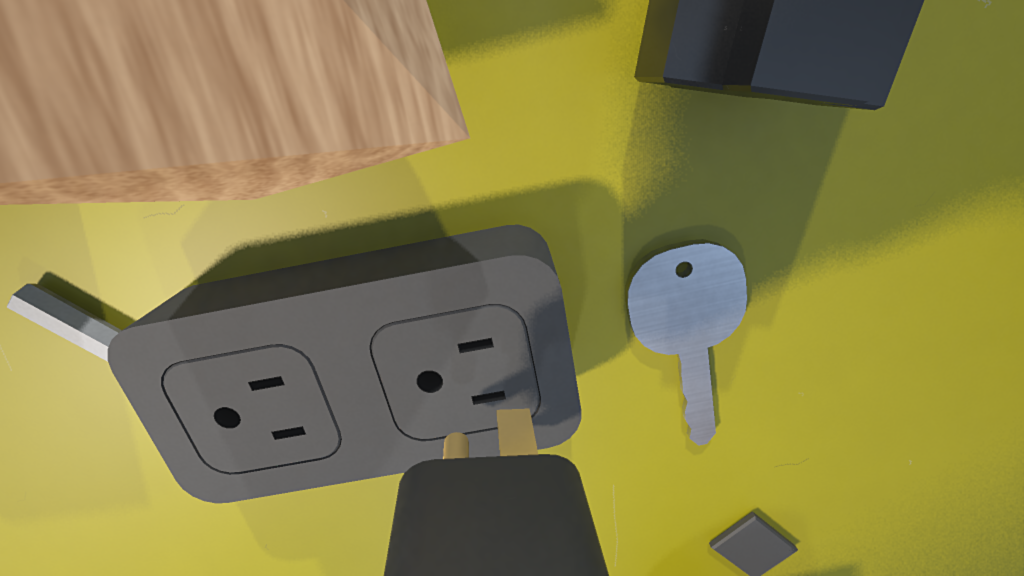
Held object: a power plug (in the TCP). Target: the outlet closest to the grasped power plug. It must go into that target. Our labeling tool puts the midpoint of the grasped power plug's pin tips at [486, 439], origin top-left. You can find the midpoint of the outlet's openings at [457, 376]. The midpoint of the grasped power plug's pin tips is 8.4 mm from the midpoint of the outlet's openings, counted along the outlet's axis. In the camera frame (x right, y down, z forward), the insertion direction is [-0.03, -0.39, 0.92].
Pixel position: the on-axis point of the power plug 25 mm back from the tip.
[492, 547]

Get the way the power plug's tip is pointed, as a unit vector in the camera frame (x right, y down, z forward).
[-0.08, -0.37, 0.92]

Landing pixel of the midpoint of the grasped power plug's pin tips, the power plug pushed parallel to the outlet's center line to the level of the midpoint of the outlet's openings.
[487, 413]

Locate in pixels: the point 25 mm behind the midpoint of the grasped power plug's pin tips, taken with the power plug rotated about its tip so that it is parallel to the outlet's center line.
[483, 549]

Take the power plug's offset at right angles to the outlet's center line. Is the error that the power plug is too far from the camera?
Yes

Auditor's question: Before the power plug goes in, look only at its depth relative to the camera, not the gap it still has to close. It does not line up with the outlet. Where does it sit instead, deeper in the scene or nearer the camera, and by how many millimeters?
Deeper in the scene, 8.6 mm

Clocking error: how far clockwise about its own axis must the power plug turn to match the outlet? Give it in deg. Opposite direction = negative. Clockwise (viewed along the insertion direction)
-11

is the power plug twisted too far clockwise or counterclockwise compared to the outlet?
clockwise

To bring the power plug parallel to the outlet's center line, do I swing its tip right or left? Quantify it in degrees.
right, 3°

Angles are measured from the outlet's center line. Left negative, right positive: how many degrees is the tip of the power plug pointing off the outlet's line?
-3°

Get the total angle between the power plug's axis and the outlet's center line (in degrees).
3°
